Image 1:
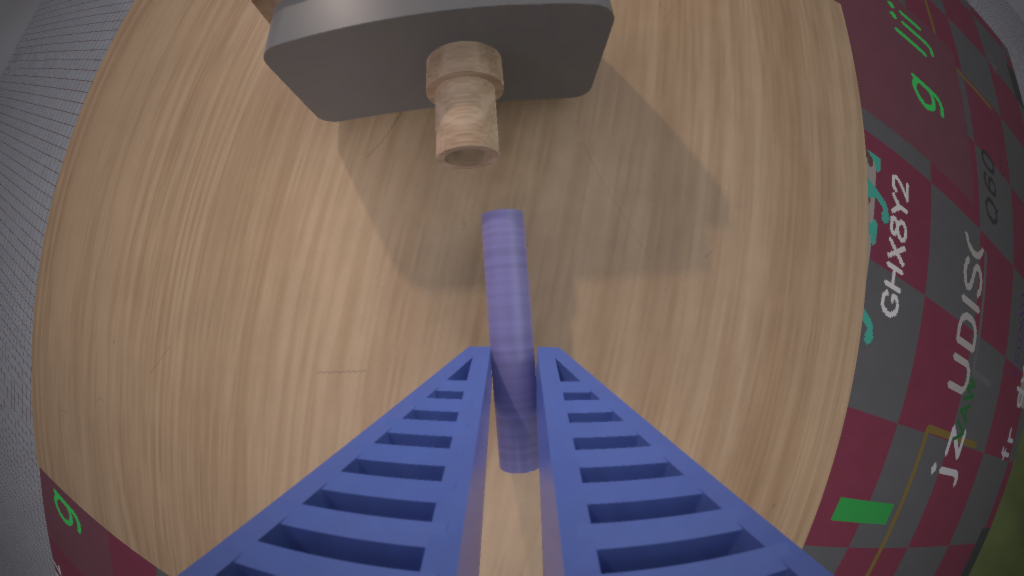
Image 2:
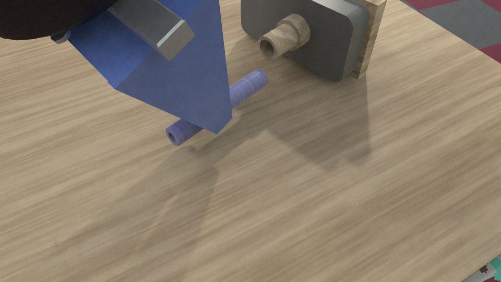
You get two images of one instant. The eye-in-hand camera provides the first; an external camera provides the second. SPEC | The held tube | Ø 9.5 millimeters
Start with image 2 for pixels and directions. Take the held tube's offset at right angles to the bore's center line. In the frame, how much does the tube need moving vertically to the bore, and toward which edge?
10.4 mm, toward the top edge

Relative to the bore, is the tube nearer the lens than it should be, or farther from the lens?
Farther
